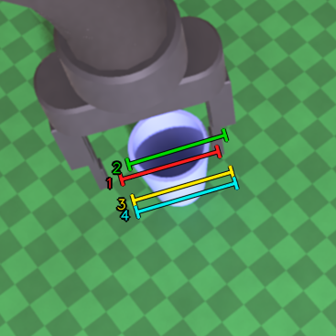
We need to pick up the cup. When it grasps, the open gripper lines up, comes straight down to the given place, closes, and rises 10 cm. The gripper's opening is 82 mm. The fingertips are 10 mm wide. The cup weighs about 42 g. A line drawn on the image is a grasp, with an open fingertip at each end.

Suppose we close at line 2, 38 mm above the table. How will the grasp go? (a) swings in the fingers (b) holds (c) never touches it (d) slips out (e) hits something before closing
b
